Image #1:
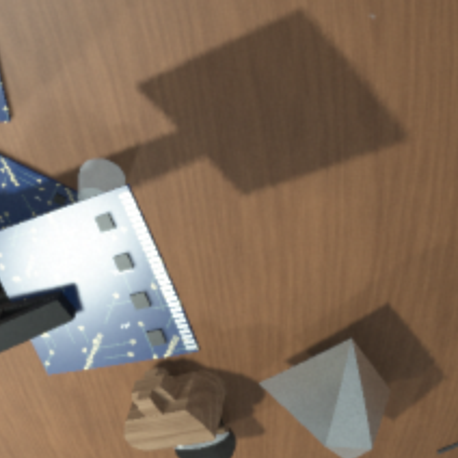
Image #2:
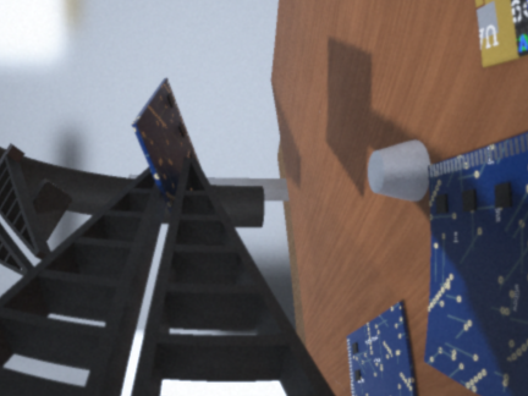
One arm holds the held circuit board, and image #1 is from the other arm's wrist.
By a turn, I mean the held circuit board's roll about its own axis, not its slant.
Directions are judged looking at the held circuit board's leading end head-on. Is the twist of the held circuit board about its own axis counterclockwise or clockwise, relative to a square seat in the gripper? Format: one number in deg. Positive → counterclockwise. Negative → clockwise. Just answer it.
-19
